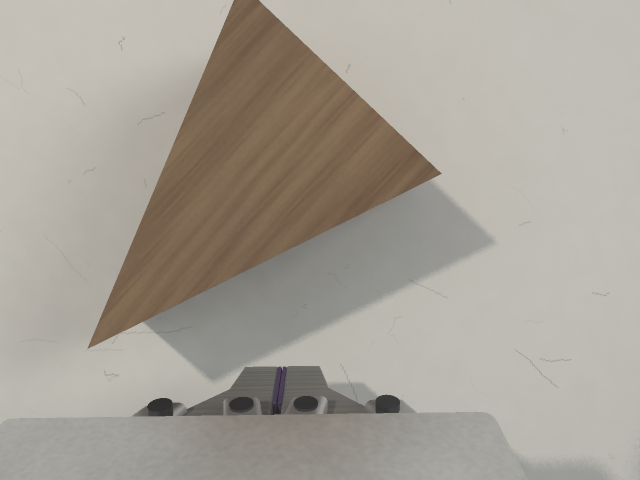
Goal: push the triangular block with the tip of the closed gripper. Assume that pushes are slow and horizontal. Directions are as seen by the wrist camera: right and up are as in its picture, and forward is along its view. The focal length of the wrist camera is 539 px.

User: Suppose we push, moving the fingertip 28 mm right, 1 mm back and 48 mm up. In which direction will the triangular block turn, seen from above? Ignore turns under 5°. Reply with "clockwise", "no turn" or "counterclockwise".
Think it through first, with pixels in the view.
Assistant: The push goes from (283, 390) to (407, 174).
In the view, it goes mostly up.
The center of mass is at (265, 177).
The push's line passes right of the center of mass.
Pushing up, right of the center of mass, turns it counterclockwise.
Answer: counterclockwise
